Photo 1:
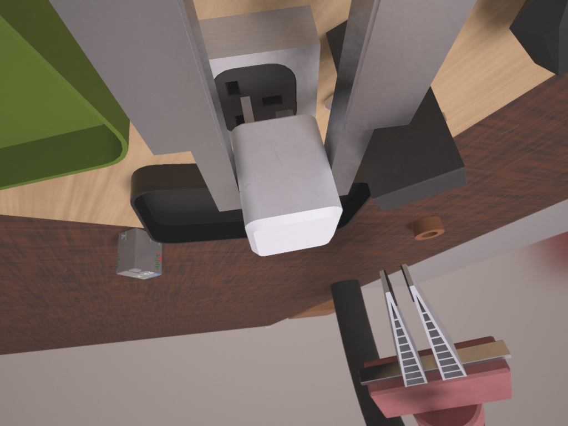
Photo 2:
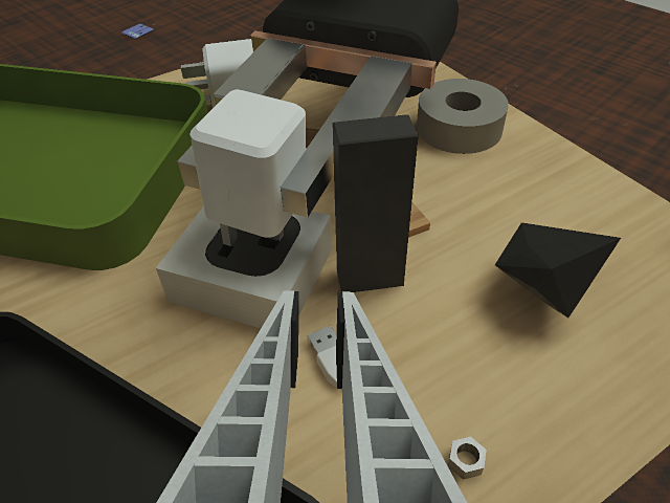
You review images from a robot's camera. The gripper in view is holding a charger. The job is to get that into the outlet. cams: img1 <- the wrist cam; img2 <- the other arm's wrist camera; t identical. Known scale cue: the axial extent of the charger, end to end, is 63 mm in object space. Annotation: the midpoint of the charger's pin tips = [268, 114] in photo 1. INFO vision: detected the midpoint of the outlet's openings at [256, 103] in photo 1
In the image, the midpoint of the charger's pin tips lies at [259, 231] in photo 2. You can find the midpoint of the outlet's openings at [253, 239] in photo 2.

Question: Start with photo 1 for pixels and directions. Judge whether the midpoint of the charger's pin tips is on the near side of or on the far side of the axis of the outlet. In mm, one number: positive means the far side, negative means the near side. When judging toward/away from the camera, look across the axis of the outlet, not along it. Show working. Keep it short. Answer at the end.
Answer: Photo 1: tip at [268, 114], outlet at [256, 103]
Photo 2: tip at [259, 231], outlet at [253, 239]
Let g be the gap along the axis, d the offset away from photo 1's camera, and s the offset to the right in photo 1
s ≈ 4.5 mm
In photo 1 it looks 5.9 mm out along the axis: 0.73 g + 0.68 d - 0.01 s = 5.9
In photo 2 it looks 3.1 mm out along the axis: 0.72 g - 0.59 d - 0.37 s = 3.1
Solving: g = 7.3 mm, d = 0.9 mm
So: 0.9
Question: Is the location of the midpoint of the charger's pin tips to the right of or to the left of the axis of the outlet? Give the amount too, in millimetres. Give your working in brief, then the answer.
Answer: Tip at [268, 114], outlet at [256, 103]
Gap along the axis ≈ 7.4 mm
Pushed straight in, it lands at [266, 102]
Its miss has a component of 9.4 px right
Scale that way ≈ 2.08 px/mm
Offset = 9.4 / 2.08 = 4.5 mm
So: right, 4.5 mm
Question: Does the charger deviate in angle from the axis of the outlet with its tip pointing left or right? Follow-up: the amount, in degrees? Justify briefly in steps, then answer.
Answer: Tip at [268, 114]
50 mm back along its center line: [288, 208]
If it were straight, that would be at [282, 210]
The difference has a component of 5.9 px right
At about 2.42 px/mm, that's 5.9 / 2.42 = 2.4 mm
Its rear end leans asin(2.4 / 50) = 3° that way, so its tip points left
So: left, 3°
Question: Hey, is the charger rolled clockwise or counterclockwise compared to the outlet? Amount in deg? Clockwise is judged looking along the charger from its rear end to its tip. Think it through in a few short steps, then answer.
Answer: Across its tip, its midline runs from [244, 118] to [291, 111]
Matched to the outlet, that would run from [244, 119] to [291, 110]
So it's rolled about 2° clockwise
So: clockwise, 2°
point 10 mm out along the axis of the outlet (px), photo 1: [259, 119]
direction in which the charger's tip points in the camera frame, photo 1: [-0.19, -0.90, 0.40]
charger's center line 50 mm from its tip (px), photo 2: [251, 144]
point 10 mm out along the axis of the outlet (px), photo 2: [251, 224]
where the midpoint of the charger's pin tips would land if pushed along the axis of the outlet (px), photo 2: [261, 242]
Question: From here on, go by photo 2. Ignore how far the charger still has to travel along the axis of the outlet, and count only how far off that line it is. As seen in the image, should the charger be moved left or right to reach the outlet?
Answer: Left
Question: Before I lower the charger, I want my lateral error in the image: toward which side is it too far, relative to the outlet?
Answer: The right.
